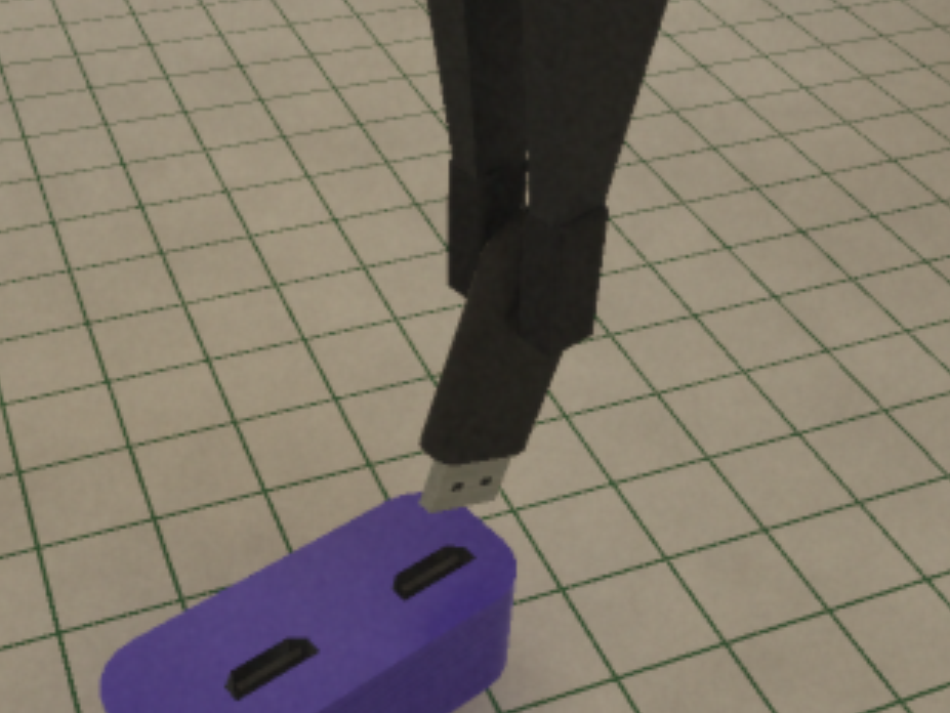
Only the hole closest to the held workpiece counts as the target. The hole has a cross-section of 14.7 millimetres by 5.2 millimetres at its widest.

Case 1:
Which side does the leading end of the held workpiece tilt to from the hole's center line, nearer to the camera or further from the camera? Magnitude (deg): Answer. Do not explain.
16° nearer
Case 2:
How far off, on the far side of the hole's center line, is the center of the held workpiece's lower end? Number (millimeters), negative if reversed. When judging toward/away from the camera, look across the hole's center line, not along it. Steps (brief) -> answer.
Leading end at [453, 500], hole at [430, 569]
Gap along the axis ≈ 12.8 mm
Pushed straight in, it lands at [450, 557]
Its miss has a component of 13.0 px further from the camera
Scale that way ≈ 4.64 px/mm
Offset = 13.0 / 4.64 = 2.8 mm
Final answer: 2.8
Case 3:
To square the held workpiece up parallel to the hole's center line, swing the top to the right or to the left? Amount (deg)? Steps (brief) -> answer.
Leading end at [453, 500]
20 mm back along its center line: [496, 381]
If it were straight, that would be at [458, 395]
The difference has a component of 38.5 px to the right
At about 7.15 px/mm, that's 38.5 / 7.15 = 5.4 mm
Its top leans asin(5.4 / 20) = 16° that way, so its leading end points to the left
Final answer: 16° left
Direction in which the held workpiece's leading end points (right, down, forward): [-0.30, 0.78, 0.55]
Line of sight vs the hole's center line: 42°
